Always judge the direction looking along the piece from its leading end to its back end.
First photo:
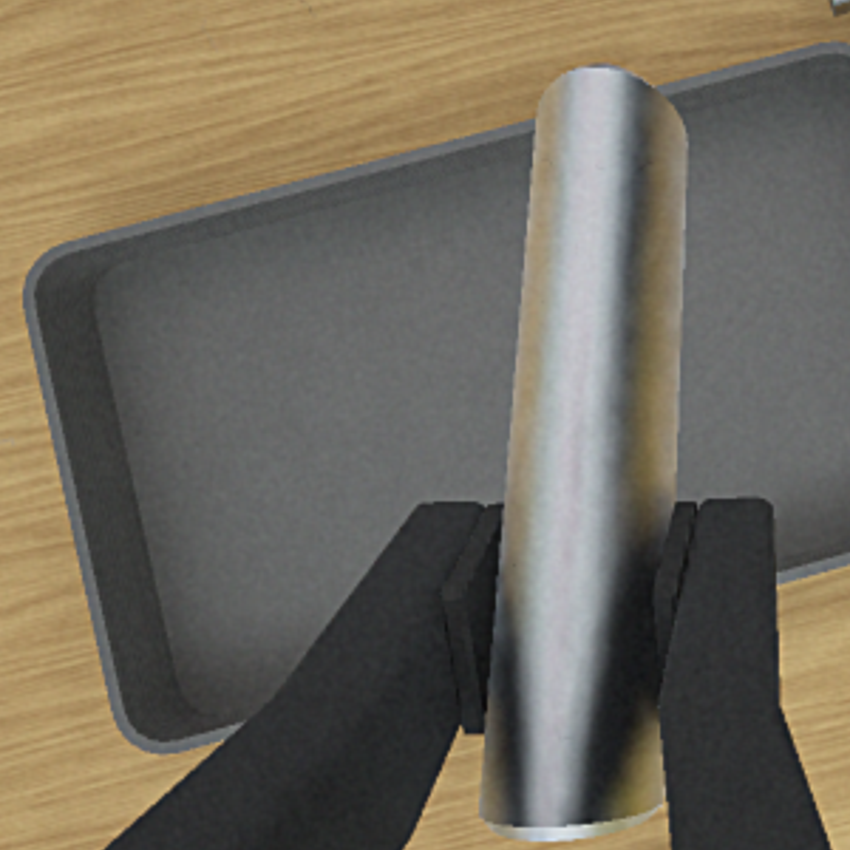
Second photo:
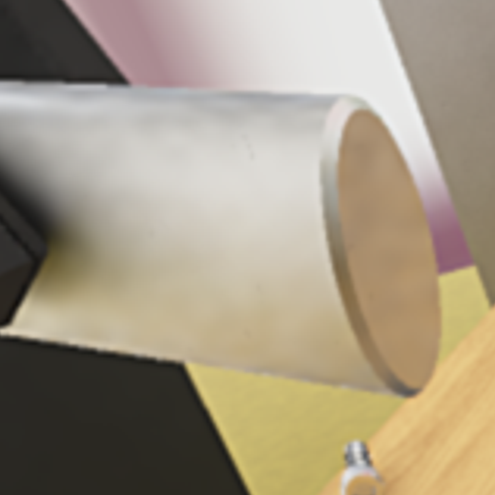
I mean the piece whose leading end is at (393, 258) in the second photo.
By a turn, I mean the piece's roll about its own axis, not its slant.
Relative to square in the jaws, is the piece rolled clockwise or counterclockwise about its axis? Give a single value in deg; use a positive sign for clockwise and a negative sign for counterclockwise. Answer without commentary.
-6
